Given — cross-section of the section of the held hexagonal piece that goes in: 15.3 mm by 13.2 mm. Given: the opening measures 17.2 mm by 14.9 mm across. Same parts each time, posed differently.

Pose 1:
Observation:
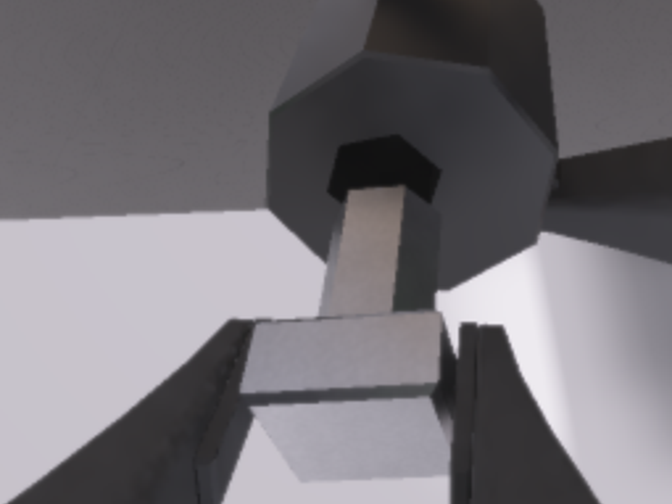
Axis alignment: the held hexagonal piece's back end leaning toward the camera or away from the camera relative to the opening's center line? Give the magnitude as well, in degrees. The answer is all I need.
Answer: away, 13°
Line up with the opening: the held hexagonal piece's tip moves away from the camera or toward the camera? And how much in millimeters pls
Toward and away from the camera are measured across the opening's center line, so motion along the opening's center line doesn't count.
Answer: toward, 2.5 mm
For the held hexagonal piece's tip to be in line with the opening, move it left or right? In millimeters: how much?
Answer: left, 1.5 mm
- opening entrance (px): (383, 181)
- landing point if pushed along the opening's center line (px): (391, 197)

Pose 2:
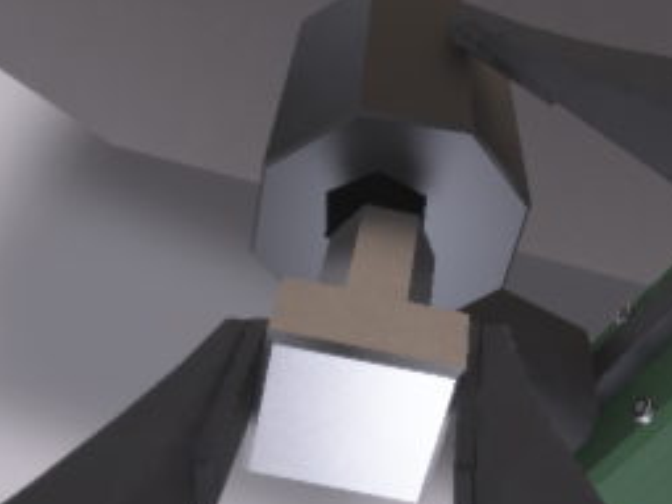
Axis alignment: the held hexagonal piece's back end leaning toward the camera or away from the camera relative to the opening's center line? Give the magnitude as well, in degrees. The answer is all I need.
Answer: toward, 3°
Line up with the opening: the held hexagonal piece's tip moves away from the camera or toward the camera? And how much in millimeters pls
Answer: away, 0.8 mm
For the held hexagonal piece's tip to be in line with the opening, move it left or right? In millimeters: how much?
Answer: left, 1.5 mm
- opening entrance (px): (375, 216)
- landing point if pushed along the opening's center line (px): (385, 212)

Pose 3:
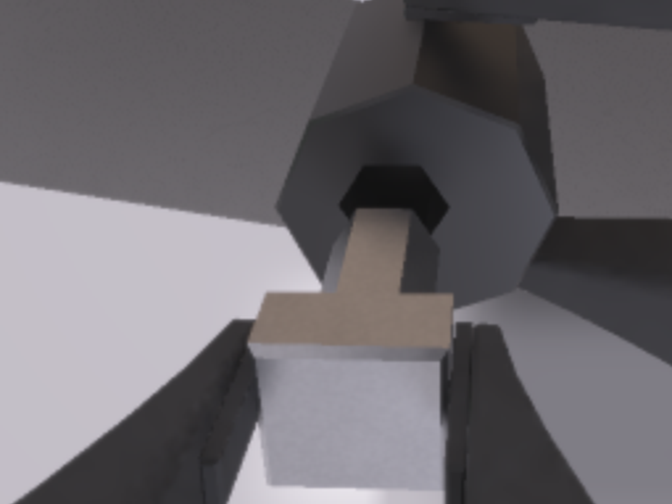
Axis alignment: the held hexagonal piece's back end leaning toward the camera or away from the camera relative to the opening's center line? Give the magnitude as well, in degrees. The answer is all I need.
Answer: 0°
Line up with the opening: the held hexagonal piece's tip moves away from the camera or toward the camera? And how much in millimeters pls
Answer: 0.0 mm
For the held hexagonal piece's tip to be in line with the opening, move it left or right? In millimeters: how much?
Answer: 0.0 mm
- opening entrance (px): (394, 206)
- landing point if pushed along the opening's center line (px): (394, 206)

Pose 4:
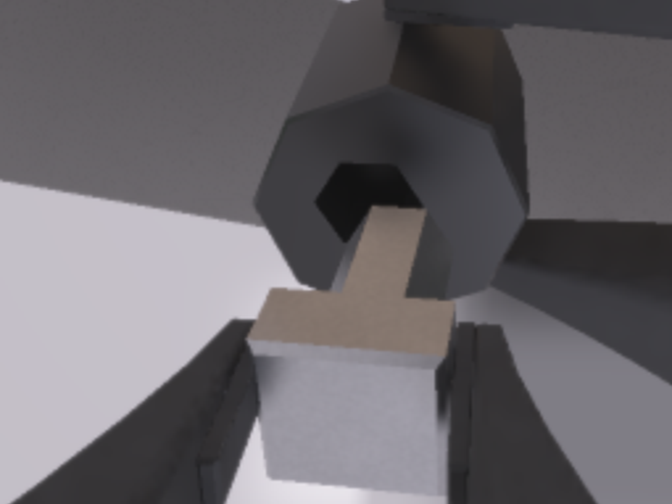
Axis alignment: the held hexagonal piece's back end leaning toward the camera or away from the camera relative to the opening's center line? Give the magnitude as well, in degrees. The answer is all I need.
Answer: away, 2°
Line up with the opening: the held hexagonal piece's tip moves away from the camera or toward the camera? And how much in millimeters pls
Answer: away, 2.8 mm
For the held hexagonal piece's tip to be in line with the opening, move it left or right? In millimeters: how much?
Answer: left, 6.0 mm
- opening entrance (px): (368, 204)
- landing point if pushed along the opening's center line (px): (409, 196)

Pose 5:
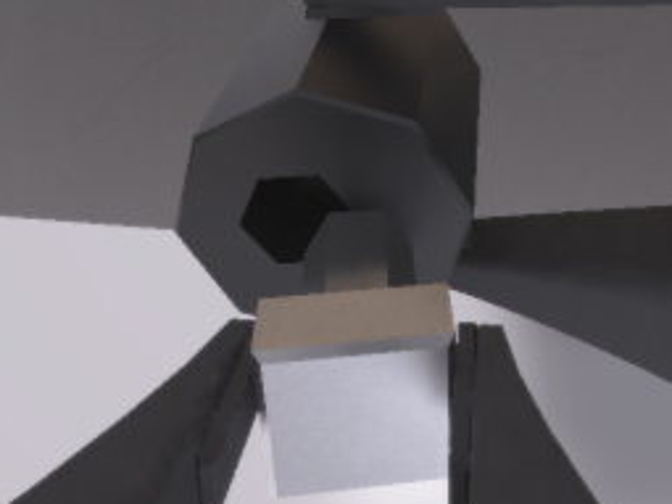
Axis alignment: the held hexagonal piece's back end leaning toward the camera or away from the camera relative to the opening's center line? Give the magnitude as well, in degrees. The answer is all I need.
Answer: toward, 4°
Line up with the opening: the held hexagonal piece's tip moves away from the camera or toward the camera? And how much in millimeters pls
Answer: toward, 0.9 mm
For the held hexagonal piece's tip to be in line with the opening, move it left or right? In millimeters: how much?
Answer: left, 9.4 mm
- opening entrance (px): (297, 220)
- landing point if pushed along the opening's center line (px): (360, 242)

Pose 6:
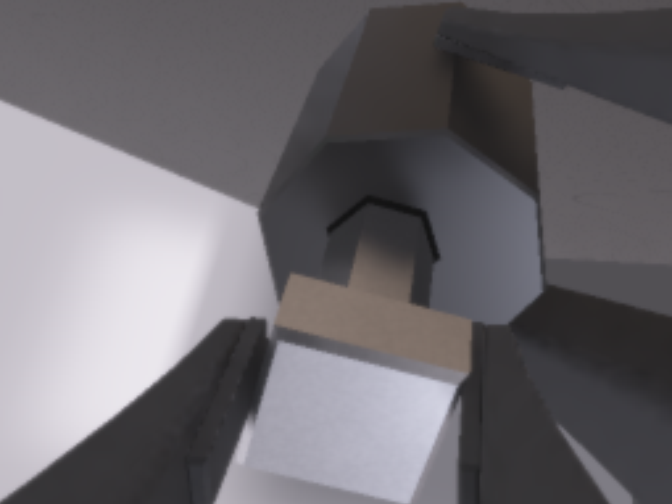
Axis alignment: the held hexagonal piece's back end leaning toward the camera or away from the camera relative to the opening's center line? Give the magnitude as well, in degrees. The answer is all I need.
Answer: 0°
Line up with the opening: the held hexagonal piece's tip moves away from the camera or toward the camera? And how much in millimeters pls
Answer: away, 0.4 mm
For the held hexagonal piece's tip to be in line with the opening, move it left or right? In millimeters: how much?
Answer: right, 0.1 mm
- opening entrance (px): (383, 243)
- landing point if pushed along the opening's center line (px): (383, 241)

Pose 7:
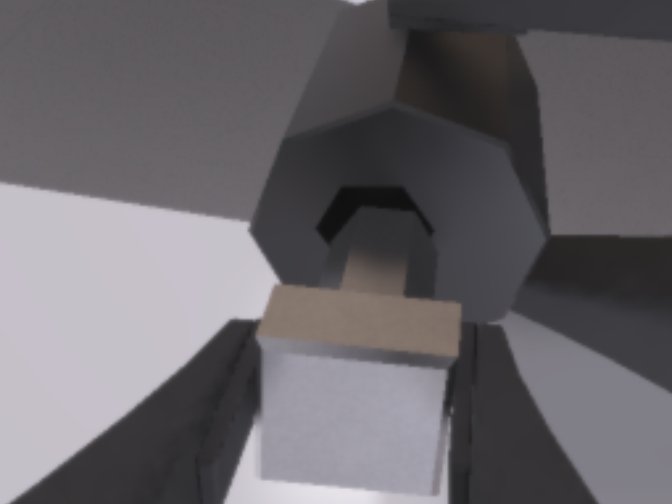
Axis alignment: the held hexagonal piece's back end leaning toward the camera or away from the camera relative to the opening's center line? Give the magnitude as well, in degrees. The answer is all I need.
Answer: 0°
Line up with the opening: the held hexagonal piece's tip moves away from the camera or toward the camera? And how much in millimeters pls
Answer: toward, 1.5 mm
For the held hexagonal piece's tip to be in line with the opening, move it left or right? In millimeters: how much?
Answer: left, 1.9 mm
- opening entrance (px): (374, 229)
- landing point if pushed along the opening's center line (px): (386, 240)

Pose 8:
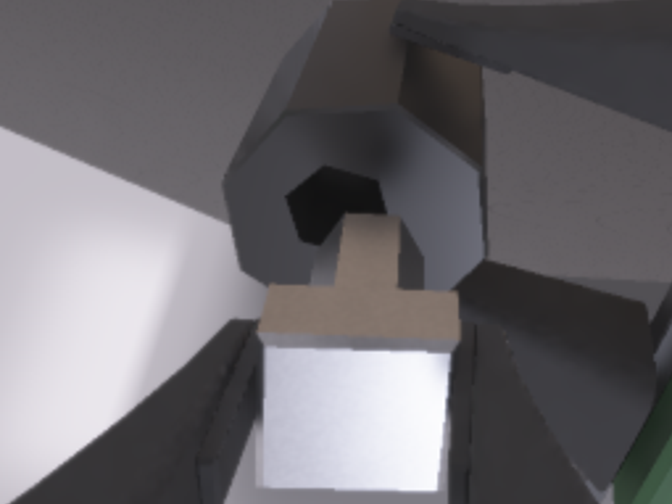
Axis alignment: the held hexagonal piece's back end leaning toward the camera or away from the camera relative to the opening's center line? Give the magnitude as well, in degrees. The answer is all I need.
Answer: toward, 3°
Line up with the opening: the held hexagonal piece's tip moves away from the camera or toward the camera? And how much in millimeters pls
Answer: away, 2.5 mm
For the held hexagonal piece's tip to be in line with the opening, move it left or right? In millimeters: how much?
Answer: left, 6.0 mm
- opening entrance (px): (338, 211)
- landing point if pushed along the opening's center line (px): (379, 205)
